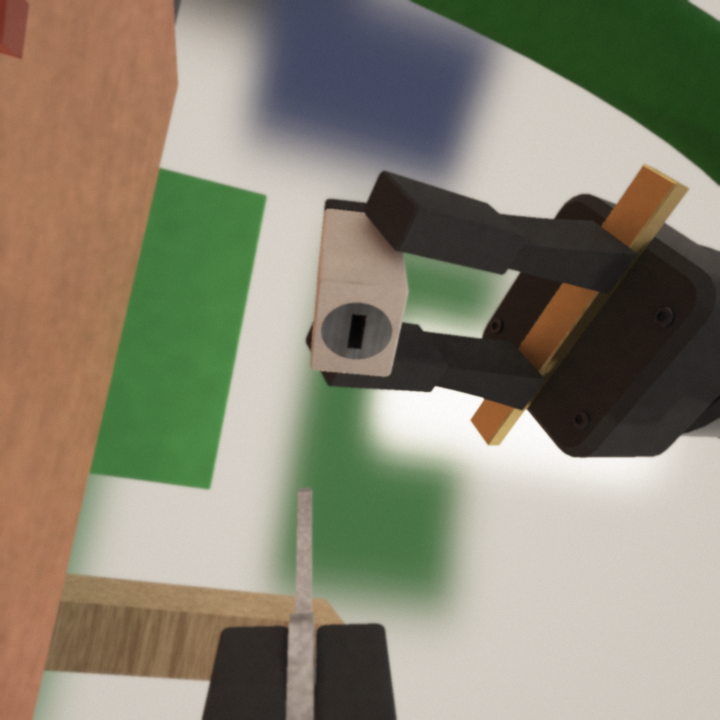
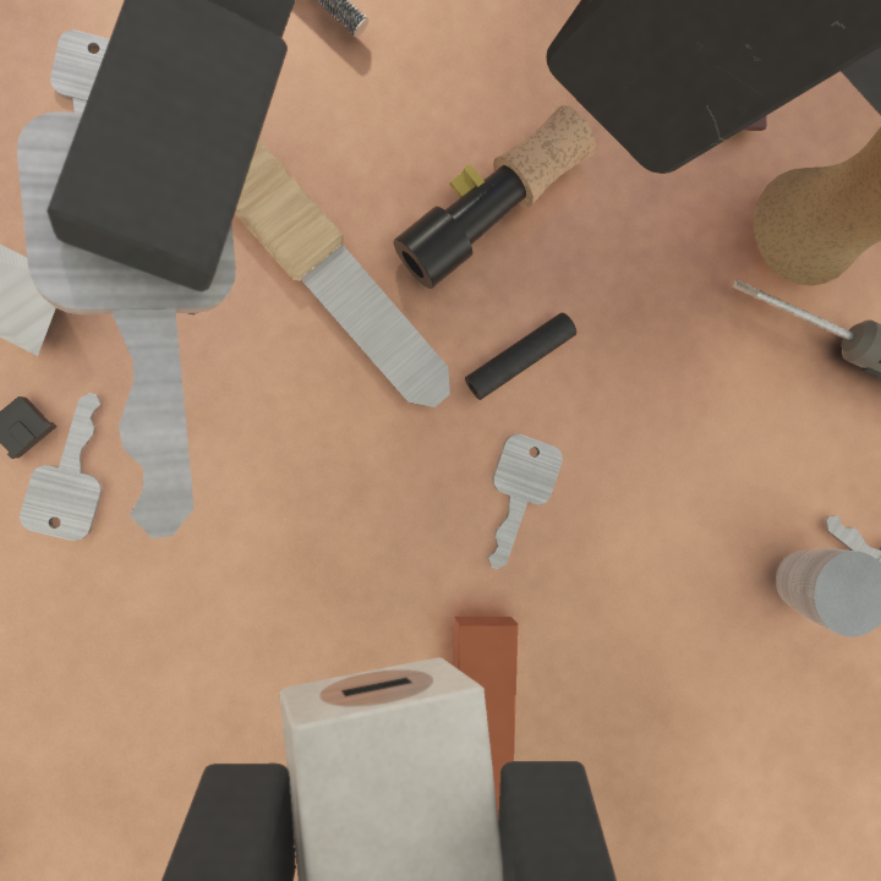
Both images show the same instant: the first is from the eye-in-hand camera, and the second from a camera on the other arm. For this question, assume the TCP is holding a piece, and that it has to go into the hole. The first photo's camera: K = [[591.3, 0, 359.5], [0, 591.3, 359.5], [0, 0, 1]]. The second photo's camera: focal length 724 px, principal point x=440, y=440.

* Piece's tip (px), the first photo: x=305, y=491
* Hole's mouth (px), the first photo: x=356, y=331
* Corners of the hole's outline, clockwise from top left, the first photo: x=352, y=313, x=367, y=315, x=361, y=349, x=346, y=347
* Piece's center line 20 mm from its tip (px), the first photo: x=304, y=591
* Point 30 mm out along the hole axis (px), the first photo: x=357, y=450
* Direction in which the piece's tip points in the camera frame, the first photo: [-0.06, -0.64, 0.76]
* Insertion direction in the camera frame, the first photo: [-0.01, -0.64, 0.77]
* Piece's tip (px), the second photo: x=162, y=536
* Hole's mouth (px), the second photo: x=376, y=687
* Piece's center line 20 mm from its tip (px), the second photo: x=146, y=372
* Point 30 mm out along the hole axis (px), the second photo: x=351, y=441
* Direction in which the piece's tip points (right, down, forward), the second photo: [0.09, 1.00, 0.01]
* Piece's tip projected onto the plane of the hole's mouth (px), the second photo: x=178, y=709
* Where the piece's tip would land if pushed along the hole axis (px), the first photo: x=311, y=412
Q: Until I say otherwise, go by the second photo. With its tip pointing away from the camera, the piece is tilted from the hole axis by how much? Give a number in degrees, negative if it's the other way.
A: +3
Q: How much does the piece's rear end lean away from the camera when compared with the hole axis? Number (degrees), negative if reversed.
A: -3
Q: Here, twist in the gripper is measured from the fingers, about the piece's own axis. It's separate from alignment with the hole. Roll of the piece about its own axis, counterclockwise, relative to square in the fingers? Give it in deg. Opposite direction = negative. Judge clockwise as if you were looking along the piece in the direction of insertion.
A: 0
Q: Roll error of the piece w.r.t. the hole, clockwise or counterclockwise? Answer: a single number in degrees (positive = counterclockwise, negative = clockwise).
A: +5
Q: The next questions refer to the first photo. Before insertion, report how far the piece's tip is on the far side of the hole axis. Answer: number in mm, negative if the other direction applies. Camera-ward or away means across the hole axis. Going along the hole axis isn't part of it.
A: +22.4
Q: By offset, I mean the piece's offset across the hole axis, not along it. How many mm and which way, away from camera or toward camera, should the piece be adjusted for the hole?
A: 22.4 mm toward the camera.
